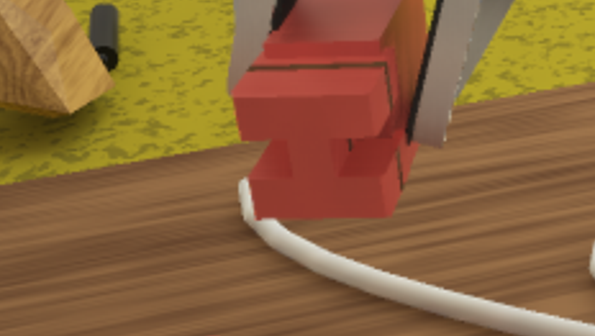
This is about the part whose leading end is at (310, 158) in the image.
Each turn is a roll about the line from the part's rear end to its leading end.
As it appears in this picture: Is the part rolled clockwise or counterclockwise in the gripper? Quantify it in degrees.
18 degrees counterclockwise
